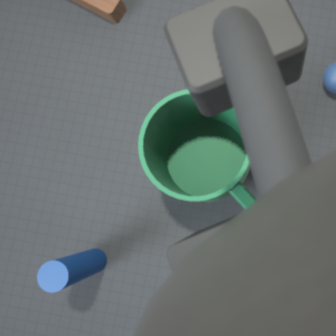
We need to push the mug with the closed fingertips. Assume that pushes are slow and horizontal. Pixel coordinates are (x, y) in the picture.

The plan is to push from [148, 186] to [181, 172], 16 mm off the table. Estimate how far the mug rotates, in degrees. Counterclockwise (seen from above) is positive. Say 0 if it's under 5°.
0
